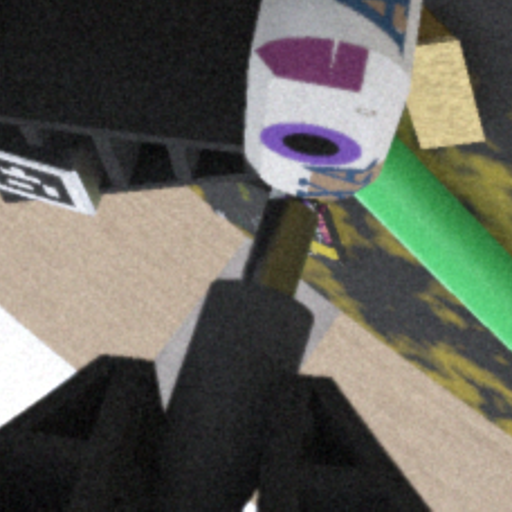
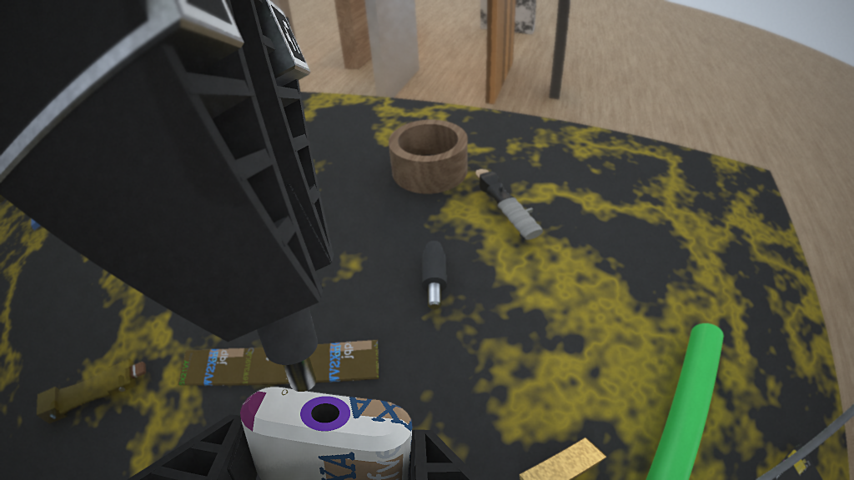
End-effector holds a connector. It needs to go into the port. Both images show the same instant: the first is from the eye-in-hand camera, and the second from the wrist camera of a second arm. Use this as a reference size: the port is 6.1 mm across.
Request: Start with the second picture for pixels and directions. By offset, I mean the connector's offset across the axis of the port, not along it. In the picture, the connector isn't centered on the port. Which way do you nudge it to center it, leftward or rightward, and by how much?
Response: Rightward, 4 mm
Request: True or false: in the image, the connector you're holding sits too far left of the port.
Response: True
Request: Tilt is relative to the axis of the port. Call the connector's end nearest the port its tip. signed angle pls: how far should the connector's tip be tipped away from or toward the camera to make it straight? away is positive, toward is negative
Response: -6°
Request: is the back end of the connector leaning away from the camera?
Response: no
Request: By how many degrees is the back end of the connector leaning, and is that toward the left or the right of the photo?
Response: 8°, toward the left.
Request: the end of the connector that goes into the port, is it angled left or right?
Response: right
